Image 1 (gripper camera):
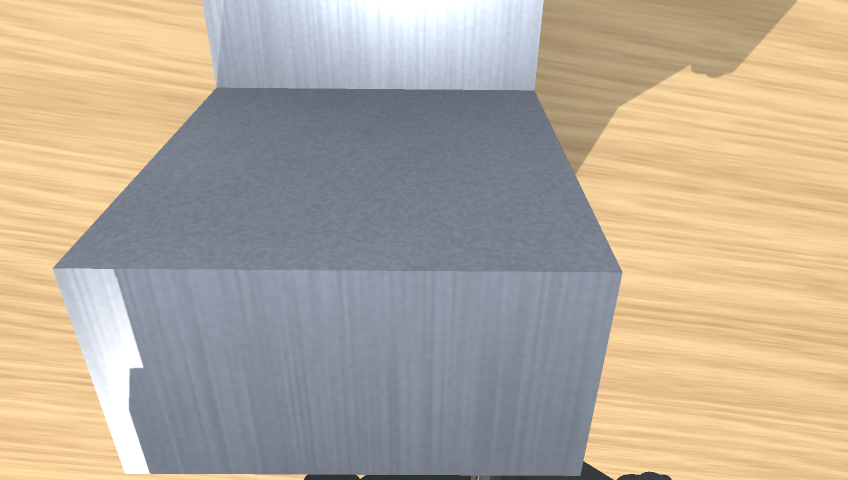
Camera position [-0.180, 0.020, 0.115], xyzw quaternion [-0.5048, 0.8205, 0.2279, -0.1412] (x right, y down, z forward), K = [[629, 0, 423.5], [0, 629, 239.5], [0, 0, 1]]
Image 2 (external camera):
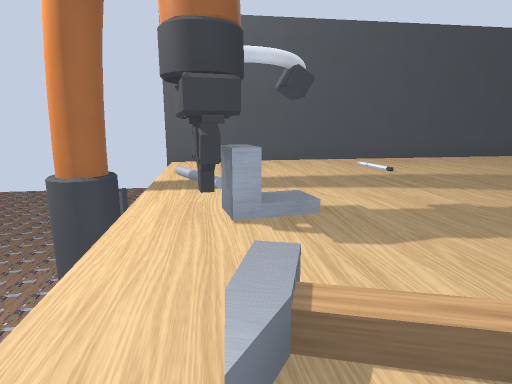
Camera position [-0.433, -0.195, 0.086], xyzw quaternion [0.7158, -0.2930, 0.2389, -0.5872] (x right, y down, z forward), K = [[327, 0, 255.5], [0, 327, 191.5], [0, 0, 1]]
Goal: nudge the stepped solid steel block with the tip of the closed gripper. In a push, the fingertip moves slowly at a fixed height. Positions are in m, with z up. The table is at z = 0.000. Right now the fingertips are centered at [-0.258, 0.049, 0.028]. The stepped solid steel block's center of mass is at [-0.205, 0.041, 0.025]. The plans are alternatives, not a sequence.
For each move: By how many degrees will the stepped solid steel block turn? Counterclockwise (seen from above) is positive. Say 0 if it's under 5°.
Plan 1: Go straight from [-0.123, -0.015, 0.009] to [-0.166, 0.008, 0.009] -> 0
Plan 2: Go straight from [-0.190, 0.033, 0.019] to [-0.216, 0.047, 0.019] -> 0
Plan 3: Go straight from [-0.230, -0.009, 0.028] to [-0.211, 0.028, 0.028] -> 0
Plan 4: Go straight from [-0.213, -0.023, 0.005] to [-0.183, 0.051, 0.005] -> 50
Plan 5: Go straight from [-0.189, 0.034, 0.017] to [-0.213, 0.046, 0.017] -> 0
